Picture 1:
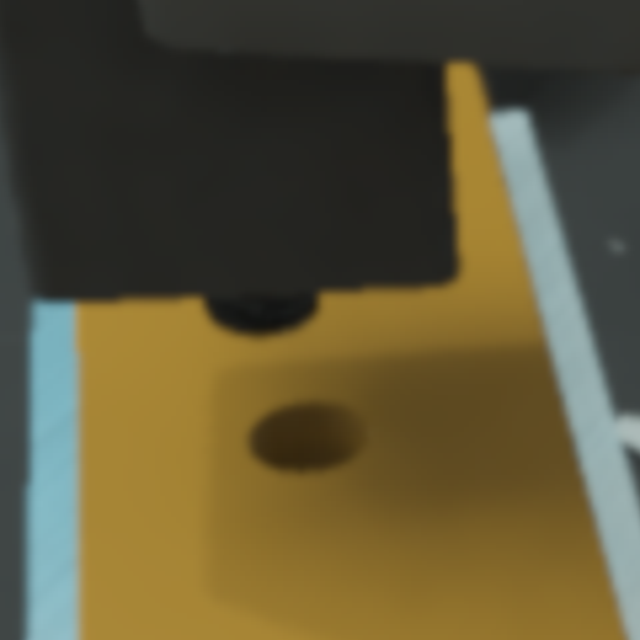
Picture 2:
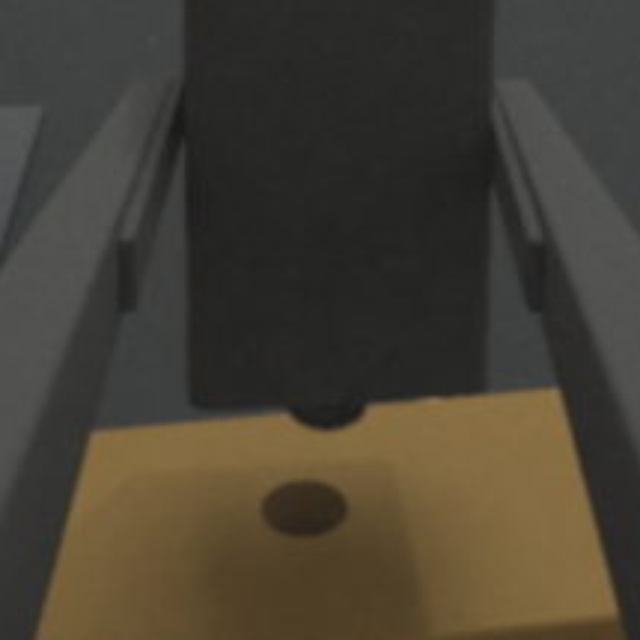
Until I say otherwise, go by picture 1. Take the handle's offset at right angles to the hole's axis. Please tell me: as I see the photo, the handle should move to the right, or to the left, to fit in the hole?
To the right
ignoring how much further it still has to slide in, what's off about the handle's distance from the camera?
it's too far
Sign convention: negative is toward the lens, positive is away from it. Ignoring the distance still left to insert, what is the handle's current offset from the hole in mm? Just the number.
3
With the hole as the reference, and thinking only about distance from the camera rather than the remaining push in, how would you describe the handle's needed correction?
Closer to the camera
